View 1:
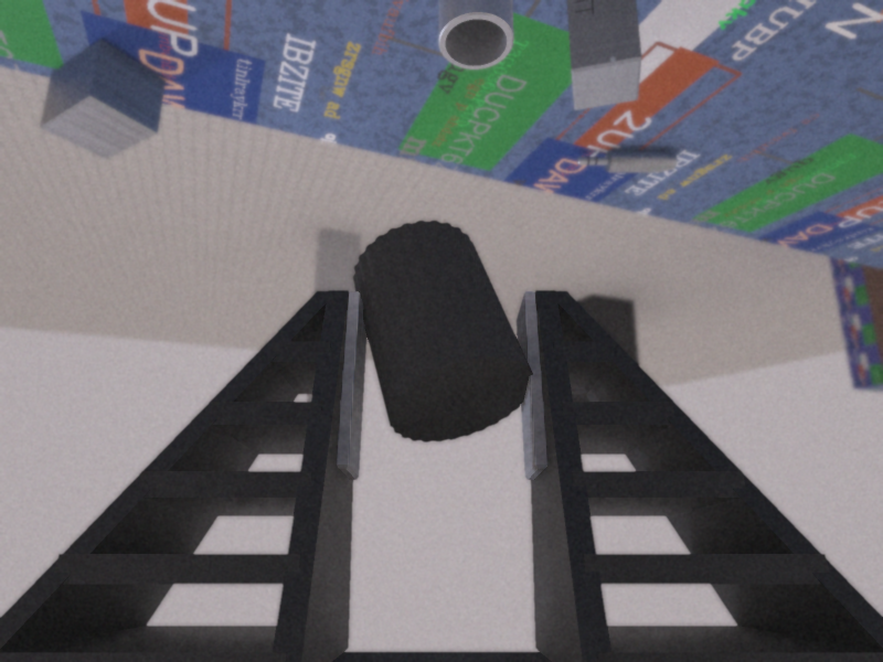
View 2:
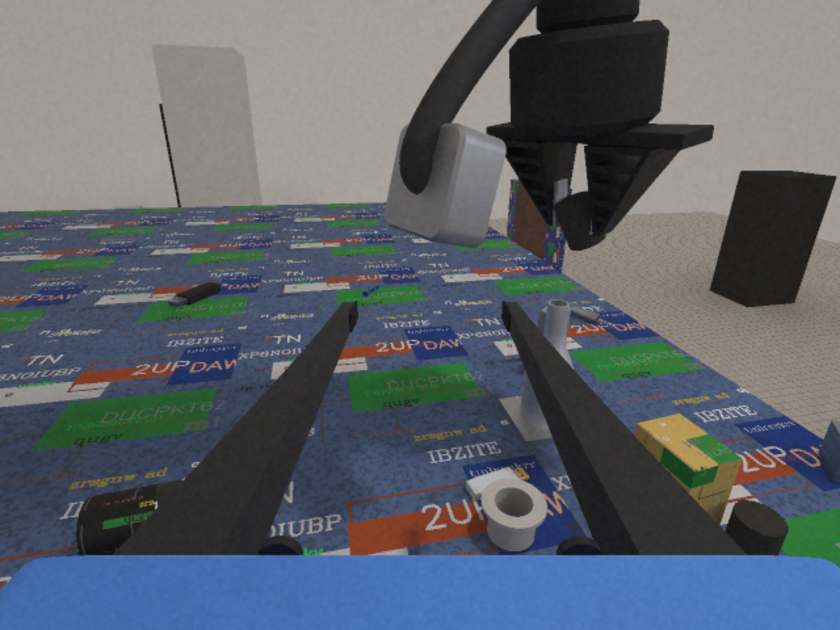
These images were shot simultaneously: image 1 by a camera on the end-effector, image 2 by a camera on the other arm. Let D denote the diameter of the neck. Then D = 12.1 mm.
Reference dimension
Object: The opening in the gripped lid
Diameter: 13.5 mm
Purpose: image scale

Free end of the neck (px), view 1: [476, 43]
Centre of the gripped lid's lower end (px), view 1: [415, 269]
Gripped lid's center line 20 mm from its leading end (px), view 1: [453, 375]
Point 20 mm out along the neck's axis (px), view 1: [477, 153]
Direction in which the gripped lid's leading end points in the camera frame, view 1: [-0.27, -0.77, 0.58]
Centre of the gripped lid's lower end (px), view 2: [587, 241]
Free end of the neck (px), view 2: [558, 303]
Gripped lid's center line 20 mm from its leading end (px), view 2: [574, 207]
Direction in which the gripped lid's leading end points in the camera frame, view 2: [0.45, 0.83, 0.33]
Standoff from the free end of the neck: 37 mm
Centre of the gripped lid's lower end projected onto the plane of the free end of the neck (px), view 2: [578, 306]
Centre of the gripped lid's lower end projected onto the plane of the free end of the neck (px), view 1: [419, 66]
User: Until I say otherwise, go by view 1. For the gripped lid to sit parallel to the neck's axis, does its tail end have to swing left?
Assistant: Yes
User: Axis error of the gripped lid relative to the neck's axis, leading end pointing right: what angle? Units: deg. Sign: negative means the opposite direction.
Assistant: -16.3
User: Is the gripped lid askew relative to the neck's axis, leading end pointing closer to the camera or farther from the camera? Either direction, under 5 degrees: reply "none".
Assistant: Farther
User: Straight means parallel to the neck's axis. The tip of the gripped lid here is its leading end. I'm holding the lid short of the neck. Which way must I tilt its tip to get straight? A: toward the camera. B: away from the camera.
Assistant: A
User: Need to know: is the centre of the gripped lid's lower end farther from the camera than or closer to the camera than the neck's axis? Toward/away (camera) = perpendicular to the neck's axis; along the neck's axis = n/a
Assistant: Farther
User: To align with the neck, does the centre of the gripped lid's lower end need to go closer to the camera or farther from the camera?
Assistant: Closer
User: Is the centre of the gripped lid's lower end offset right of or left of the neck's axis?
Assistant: Left
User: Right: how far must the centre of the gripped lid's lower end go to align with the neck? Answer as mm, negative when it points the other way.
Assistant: 9
